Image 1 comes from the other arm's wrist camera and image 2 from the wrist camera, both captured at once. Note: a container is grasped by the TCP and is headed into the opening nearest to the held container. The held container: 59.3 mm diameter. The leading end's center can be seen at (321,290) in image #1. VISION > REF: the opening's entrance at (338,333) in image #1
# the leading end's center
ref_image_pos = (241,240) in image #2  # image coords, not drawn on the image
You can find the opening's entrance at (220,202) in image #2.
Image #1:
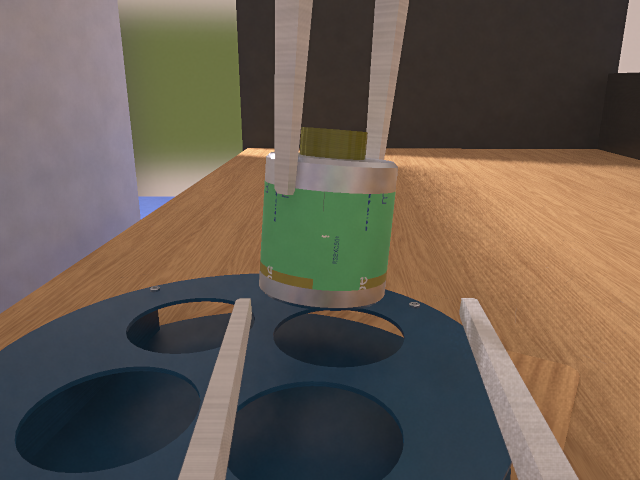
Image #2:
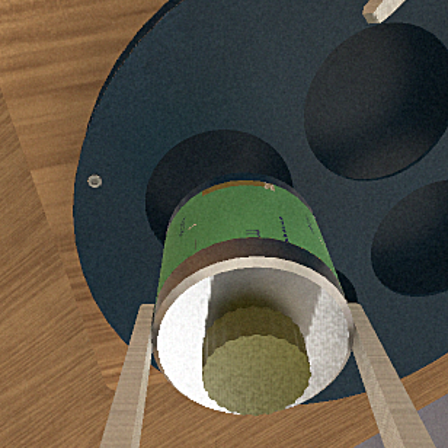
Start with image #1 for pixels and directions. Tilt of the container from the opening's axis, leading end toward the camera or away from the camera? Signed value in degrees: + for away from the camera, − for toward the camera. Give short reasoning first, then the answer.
If it were straight, the container would be seen about 67° from end-on
It's seen about 73° from end-on
Its rear end leans 73 - 67 = 6° away from the camera, so its leading end points toward the camera
So: -6
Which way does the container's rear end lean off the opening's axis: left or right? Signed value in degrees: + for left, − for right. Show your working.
Leading end at (321,290)
50 mm back along its center line: (330,185)
If it were straight, that would be at (321,186)
The difference has a component of 8.8 px right
At about 2.22 px/mm, that's 8.8 / 2.22 = 4.0 mm
Its rear end leans asin(4.0 / 50) = 5° that way, so its leading end points left
So: -5
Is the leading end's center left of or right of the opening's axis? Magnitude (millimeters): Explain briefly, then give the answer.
Leading end at (321,290), opening at (338,333)
Gap along the axis ≈ 22.2 mm
Pushed straight in, it lands at (321,333)
Its miss has a component of 17.0 px left
Scale that way ≈ 2.05 px/mm
Offset = 17.0 / 2.05 = 8.3 mm
So: left, 8.3 mm
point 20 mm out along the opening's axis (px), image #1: (338,295)
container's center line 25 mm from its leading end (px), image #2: (245,275)
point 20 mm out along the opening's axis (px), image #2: (227,224)
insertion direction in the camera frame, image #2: [-0.13, -0.50, 0.86]
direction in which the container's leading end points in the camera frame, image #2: [-0.01, -0.50, 0.87]
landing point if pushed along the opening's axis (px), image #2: (232,215)
